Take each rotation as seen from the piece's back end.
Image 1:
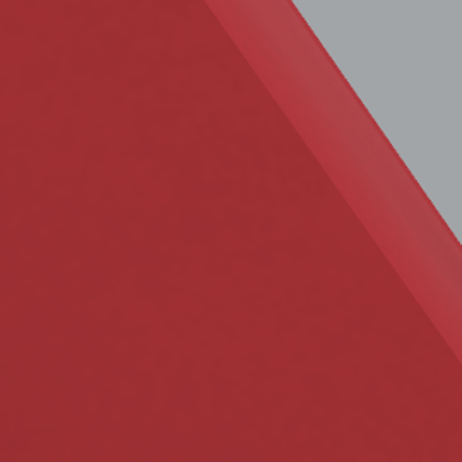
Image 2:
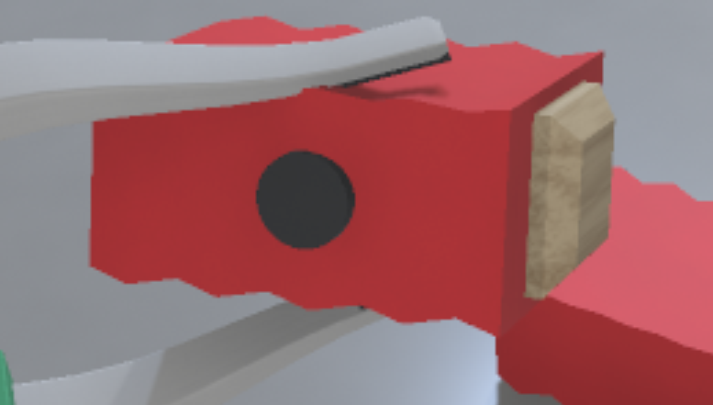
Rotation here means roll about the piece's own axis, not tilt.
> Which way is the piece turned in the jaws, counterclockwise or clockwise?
Counterclockwise
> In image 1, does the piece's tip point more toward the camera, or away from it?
Away
